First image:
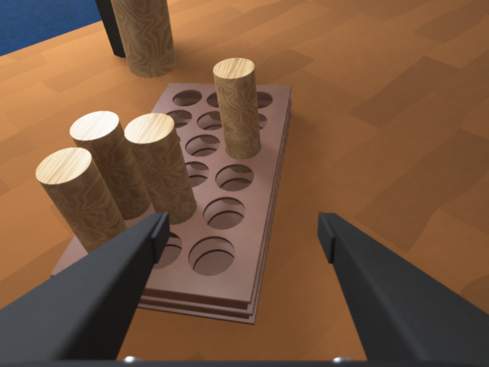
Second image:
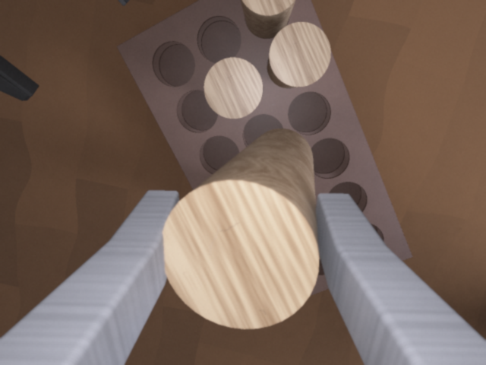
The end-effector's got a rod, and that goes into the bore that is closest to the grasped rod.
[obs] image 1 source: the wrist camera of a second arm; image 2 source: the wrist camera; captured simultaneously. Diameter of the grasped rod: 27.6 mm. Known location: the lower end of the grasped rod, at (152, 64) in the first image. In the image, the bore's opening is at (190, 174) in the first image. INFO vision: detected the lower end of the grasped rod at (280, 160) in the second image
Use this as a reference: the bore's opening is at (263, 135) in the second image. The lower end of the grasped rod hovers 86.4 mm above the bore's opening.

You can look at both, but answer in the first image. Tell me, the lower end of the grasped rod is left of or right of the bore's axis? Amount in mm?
Left, 4.6 mm
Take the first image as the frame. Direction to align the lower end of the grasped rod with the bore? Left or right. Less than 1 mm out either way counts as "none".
Right
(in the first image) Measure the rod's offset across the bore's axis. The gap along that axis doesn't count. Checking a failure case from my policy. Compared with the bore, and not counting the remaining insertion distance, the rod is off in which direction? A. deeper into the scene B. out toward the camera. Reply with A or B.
A
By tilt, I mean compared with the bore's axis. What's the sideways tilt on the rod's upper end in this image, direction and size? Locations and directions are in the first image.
Right, 4°
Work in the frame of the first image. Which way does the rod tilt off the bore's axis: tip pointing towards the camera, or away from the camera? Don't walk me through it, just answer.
Away
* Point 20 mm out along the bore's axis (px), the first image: (185, 153)
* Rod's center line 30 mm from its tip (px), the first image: (142, 13)
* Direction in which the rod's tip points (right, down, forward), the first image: [-0.01, 0.64, 0.77]
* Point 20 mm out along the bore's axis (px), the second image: (263, 139)
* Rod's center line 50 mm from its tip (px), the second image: (267, 190)
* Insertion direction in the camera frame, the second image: [0.06, -0.26, 0.96]
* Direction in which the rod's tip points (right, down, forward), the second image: [0.19, -0.24, 0.95]
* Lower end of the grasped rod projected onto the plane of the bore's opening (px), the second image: (274, 135)
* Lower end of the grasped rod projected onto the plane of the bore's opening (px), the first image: (183, 170)
